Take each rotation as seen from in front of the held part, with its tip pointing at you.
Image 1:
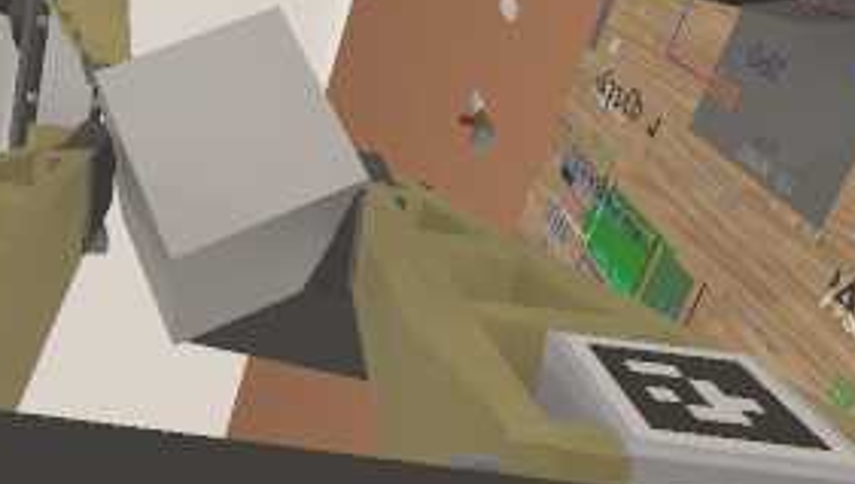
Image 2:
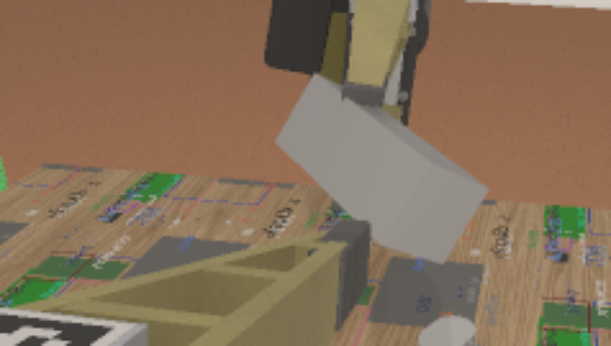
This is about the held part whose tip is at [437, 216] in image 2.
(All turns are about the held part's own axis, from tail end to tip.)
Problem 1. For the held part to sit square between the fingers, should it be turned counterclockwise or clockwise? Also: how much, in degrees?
Counterclockwise, 30 degrees
